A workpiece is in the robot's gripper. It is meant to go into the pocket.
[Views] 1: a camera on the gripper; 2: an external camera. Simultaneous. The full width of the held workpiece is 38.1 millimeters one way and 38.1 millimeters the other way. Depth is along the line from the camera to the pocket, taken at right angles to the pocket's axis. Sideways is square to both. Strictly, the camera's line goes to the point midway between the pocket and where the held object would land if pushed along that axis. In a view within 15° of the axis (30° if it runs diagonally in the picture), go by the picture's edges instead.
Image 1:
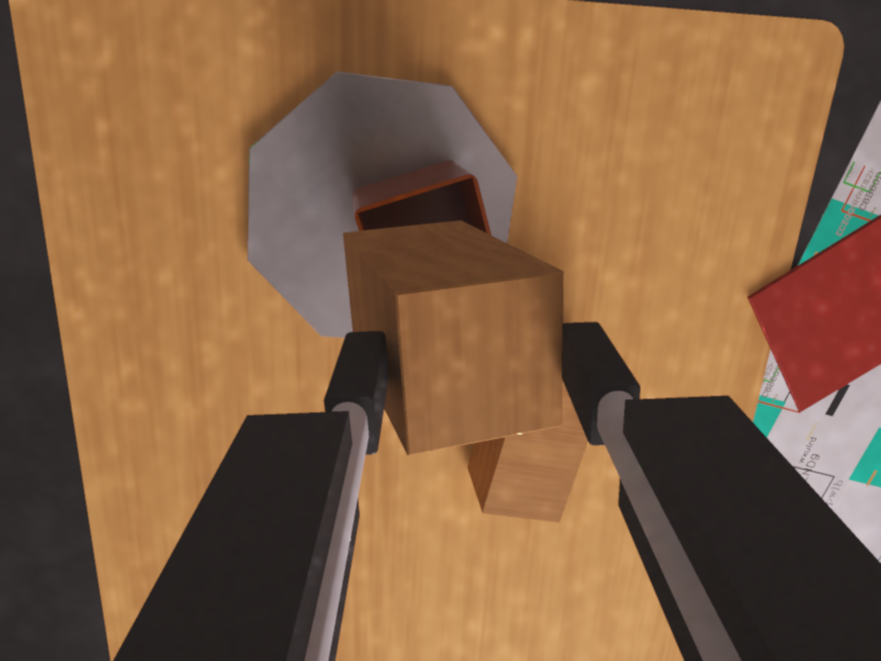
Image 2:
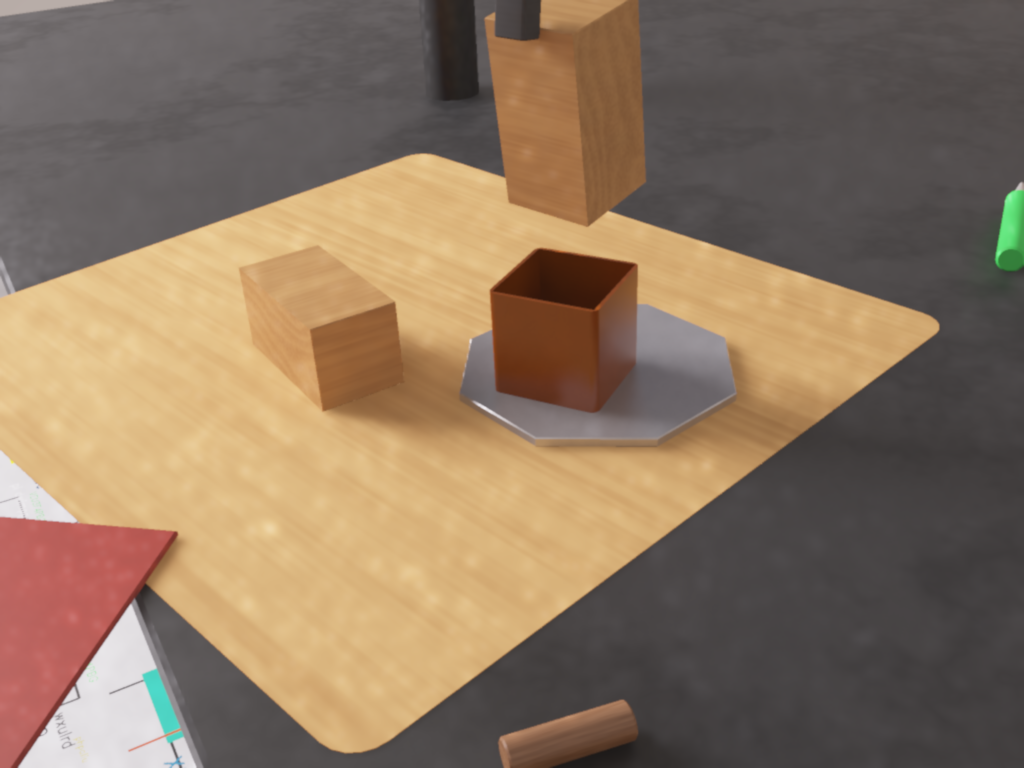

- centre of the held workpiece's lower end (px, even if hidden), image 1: [406, 284]
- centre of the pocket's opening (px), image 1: [431, 251]
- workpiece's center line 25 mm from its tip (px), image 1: [427, 305]
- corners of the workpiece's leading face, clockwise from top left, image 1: [344, 233], [459, 221], [463, 330], [355, 346]
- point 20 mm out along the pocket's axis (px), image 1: [439, 265]
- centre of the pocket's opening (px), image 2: [564, 277]
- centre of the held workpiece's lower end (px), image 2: [577, 193]
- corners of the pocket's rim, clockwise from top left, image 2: [491, 291], [539, 248], [635, 264], [594, 310]
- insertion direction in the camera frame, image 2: [0.04, 0.85, 0.52]
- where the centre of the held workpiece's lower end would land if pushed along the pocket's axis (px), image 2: [578, 265]
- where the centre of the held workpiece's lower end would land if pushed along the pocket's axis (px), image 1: [398, 260]

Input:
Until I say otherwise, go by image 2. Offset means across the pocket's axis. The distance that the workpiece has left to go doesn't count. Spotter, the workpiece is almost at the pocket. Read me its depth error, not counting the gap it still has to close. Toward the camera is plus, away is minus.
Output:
-11 mm

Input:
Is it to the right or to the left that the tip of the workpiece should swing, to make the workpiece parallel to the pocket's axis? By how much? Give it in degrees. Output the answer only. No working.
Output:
4° left

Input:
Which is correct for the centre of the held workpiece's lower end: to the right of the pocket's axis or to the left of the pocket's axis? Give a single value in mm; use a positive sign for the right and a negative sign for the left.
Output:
5

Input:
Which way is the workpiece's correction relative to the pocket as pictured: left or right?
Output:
Left

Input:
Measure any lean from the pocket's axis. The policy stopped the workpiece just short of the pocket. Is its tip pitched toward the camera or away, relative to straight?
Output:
Its tip is pitched away from the camera.

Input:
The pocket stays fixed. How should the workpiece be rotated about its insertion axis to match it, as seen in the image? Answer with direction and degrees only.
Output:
counterclockwise 13 degrees

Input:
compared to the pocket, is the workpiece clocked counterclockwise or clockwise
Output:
clockwise
